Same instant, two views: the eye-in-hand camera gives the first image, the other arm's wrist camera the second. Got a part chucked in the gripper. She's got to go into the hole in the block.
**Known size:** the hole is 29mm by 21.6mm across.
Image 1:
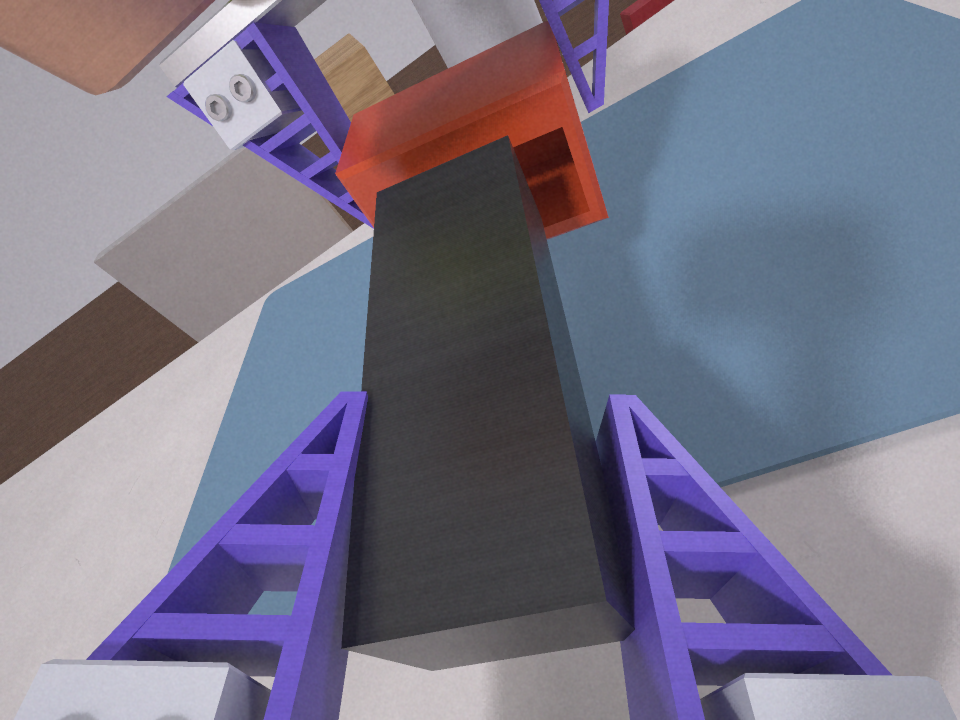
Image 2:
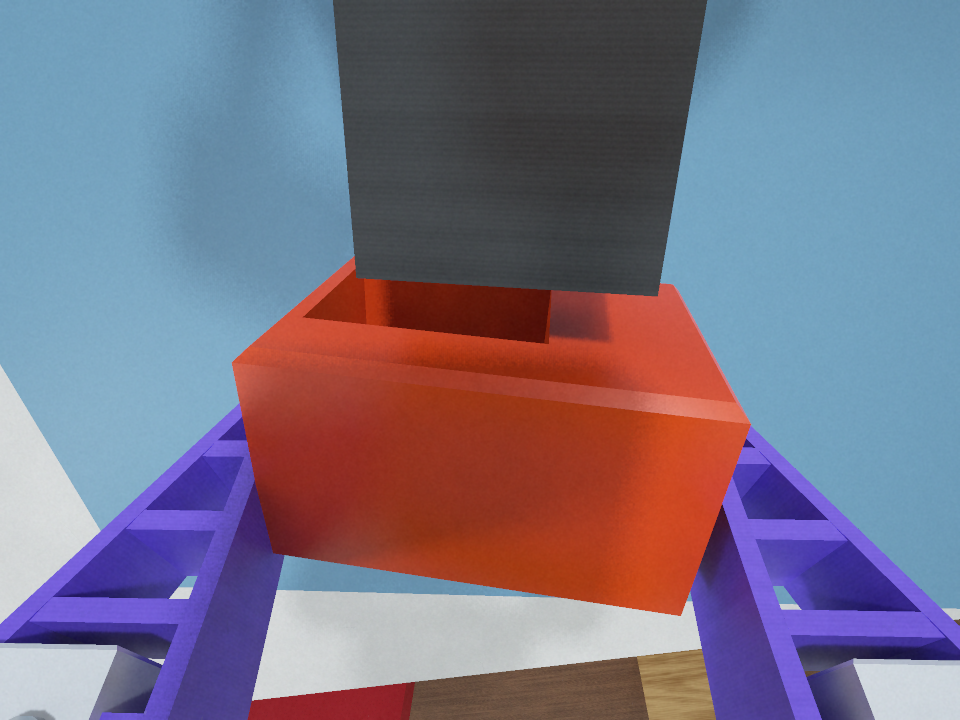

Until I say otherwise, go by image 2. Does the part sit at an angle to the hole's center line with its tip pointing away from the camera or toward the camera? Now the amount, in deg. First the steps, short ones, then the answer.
If it were straight, the part would be seen about 72° from end-on
It's seen about 76° from end-on
Its back end leans 76 - 72 = 4° away from the camera, so its tip points toward the camera
So: Toward, 4°

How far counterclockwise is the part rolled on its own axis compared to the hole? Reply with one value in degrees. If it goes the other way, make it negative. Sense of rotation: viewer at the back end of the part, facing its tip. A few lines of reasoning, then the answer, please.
Across its tip, its midline runs from [389, 252] to [642, 266]
Matched to the hole, that would run from [388, 253] to [642, 266]
So it's rolled about 1° clockwise
So: -1

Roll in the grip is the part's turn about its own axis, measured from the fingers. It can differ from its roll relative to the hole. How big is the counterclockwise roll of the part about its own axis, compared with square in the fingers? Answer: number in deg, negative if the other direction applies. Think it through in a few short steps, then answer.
Across its tip, its midline runs from [389, 252] to [642, 266]
Square in the fingers, that would run from [411, 243] to [638, 280]
So it's rolled about 23° counterclockwise
So: 23

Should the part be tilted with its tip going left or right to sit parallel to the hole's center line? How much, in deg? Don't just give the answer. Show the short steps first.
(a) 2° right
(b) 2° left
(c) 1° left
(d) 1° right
Tip at [512, 259]
20 mm back along its center line: [521, 52]
If it were straight, that would be at [529, 52]
The difference has a component of 7.6 px left
At about 10.58 px/mm, that's 7.6 / 10.58 = 0.7 mm
Its back end leans asin(0.7 / 20) = 2° that way, so its tip points right
So: b

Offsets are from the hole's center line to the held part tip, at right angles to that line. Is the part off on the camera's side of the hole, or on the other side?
the camera's side
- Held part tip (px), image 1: [462, 206]
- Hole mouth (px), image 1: [514, 196]
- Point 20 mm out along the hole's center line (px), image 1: [519, 252]
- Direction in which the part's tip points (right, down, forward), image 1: [-0.08, -0.78, 0.62]
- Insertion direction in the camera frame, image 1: [-0.01, -0.76, 0.65]
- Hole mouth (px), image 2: [441, 296]
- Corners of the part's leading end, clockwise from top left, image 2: [356, 278], [413, 234], [632, 245], [657, 296]
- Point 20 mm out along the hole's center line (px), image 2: [444, 133]
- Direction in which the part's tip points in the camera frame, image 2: [-0.02, 0.91, 0.42]
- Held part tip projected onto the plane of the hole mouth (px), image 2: [506, 326]
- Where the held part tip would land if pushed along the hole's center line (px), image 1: [462, 184]
